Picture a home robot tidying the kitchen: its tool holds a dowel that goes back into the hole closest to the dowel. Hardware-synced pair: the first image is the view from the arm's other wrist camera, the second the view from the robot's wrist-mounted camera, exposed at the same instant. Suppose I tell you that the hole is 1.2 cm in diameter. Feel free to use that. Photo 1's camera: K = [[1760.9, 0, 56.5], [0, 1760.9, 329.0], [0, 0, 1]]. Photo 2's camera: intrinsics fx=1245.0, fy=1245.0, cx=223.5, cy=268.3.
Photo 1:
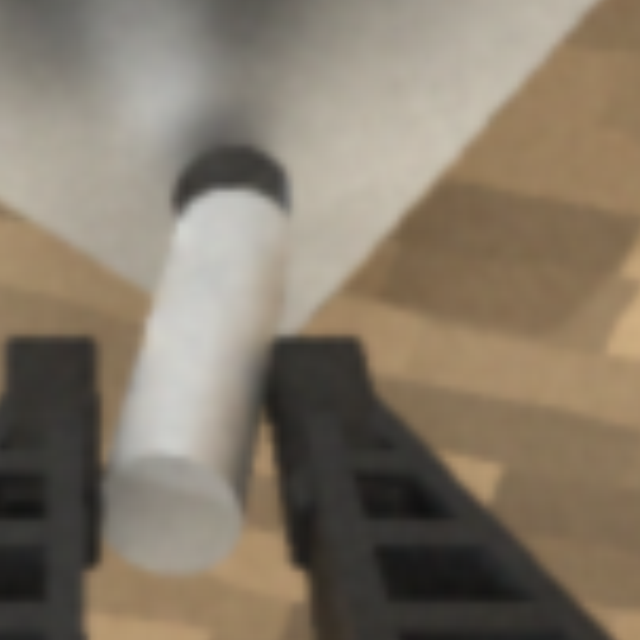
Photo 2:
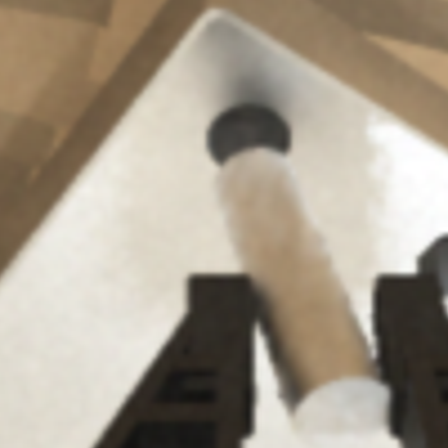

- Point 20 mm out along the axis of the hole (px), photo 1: (251, 301)
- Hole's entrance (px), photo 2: (248, 140)
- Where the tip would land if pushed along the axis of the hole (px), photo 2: (253, 143)
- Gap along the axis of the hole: 10 mm
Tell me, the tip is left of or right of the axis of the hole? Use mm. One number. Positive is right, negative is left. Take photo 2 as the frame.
+1
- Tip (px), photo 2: (254, 183)
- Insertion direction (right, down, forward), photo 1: [0.00, -0.52, 0.85]
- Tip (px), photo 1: (234, 241)
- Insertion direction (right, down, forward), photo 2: [0.00, -0.64, 0.77]
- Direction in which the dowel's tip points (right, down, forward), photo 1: [0.20, -0.51, 0.83]
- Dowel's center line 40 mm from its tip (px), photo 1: (174, 490)
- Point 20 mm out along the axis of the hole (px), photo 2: (251, 229)
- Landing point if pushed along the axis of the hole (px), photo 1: (226, 195)
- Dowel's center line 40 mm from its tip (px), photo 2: (335, 394)
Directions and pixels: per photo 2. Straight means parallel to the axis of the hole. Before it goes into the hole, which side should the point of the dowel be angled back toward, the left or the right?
It should be angled back toward the right.
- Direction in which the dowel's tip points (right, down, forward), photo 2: [-0.20, -0.62, 0.76]
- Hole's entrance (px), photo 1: (232, 199)
